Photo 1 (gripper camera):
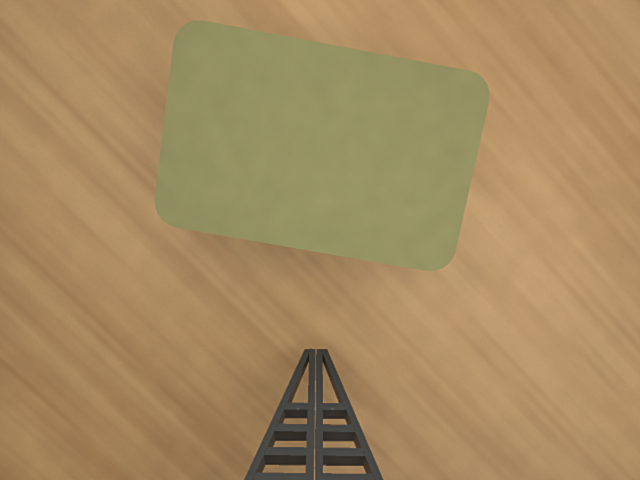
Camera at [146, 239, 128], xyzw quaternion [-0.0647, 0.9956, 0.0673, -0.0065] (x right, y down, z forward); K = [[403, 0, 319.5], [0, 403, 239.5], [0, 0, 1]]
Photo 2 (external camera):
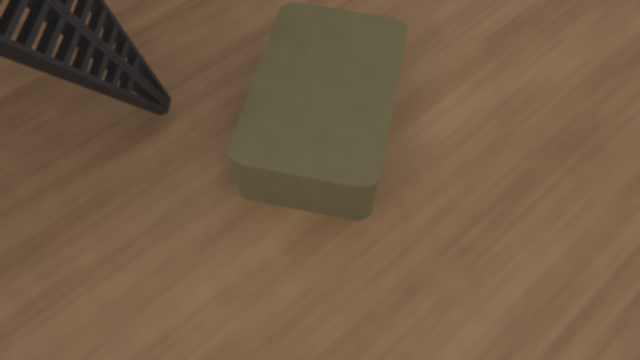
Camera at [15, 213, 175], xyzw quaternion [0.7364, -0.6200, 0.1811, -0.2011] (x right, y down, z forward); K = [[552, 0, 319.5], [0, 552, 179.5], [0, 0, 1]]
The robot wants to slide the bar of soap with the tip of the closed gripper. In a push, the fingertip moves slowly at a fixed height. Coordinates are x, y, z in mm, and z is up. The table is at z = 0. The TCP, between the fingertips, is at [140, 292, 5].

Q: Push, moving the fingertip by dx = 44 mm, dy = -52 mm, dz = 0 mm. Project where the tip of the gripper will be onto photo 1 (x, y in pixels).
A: [190, 170]

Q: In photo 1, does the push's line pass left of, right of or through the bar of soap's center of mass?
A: Left of it

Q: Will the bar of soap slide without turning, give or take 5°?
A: No.
